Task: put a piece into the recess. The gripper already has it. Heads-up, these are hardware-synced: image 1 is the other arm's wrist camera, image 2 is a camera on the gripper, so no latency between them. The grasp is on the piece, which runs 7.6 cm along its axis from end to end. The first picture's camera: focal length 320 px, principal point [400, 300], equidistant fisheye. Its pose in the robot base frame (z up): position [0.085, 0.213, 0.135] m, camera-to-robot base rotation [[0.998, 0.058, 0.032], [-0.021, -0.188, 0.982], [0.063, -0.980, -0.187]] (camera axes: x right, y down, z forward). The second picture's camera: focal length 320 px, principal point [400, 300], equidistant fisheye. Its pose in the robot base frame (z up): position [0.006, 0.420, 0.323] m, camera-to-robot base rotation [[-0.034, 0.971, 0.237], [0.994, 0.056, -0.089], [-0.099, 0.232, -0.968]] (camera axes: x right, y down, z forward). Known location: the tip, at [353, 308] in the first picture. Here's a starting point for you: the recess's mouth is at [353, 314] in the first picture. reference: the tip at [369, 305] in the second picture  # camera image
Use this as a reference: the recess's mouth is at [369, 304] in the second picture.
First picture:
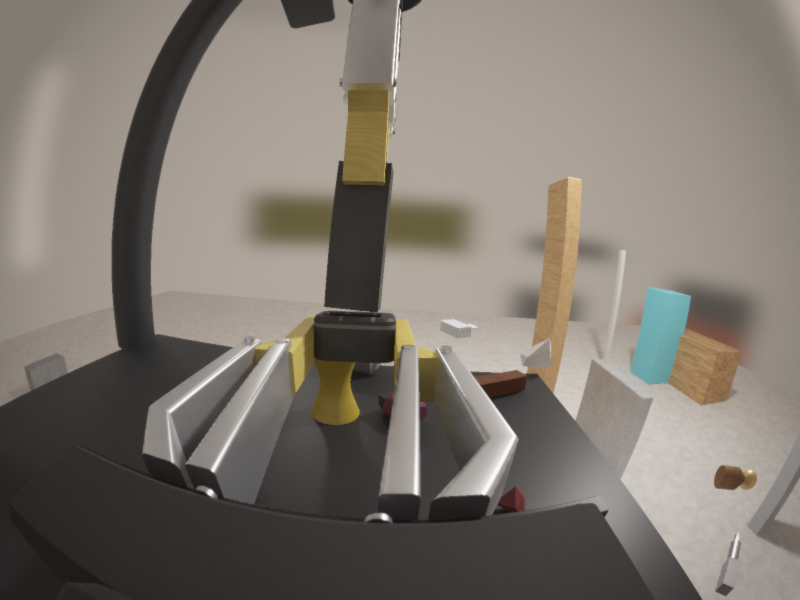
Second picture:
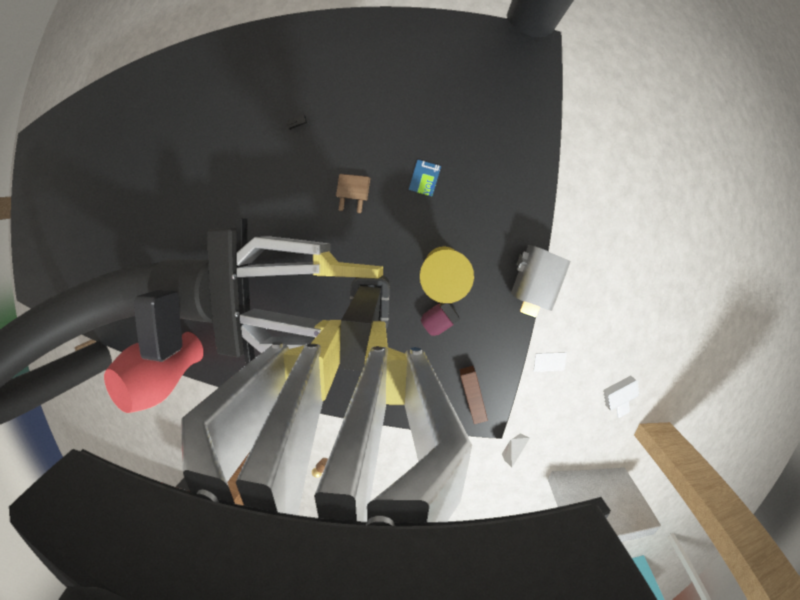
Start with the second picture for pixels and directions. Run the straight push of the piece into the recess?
Not yet. Tilt the piece's rear end 3° toward the top of the picture, pivoting on its tip. Roll it 4° counterclockwise, as seen from its rear end. Then push it straight in.

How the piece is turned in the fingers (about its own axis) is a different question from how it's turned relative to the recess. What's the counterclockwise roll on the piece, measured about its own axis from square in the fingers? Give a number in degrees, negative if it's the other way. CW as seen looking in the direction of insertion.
-4
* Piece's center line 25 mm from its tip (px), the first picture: [357, 260]
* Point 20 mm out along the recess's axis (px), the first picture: [354, 276]
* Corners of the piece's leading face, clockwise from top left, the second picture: [360, 285], [381, 288], [378, 323], [357, 321]
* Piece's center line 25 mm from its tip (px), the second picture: [365, 315]
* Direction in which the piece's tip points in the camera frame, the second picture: [0.01, -0.27, 0.96]
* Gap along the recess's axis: 0.33 cm
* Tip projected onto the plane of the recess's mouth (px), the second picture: [369, 304]
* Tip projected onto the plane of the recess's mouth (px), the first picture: [353, 314]

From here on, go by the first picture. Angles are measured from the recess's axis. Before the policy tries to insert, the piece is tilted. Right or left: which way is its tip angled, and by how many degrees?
Left, 3 degrees

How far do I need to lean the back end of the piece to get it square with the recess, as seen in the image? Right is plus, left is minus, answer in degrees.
-3°
